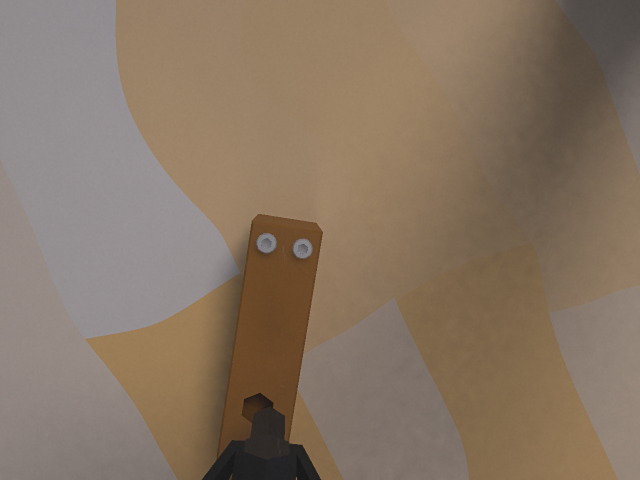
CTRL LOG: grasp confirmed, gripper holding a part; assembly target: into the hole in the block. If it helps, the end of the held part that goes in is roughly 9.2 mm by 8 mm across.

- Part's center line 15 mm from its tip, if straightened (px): (266, 451)
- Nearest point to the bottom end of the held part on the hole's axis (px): (253, 440)
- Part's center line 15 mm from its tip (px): (266, 451)
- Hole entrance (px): (257, 409)

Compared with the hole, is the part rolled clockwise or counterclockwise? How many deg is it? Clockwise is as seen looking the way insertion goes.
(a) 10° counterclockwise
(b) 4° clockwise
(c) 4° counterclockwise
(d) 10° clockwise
c
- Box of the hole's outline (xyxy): [241, 393, 273, 424]
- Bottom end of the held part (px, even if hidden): (268, 422)

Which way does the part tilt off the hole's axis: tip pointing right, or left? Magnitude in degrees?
0°

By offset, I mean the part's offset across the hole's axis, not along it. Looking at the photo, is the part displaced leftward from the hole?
No
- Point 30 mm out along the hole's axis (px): (250, 461)
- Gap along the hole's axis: 19.3 mm
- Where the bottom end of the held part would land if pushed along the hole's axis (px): (271, 393)

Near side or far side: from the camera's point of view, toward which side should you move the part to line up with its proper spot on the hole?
Far side
